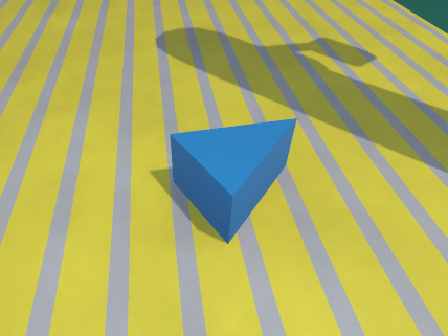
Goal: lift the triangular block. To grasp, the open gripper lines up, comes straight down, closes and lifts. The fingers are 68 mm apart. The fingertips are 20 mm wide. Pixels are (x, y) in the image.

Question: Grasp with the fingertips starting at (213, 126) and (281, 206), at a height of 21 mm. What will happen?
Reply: It's held firmly, and lifts cleanly.
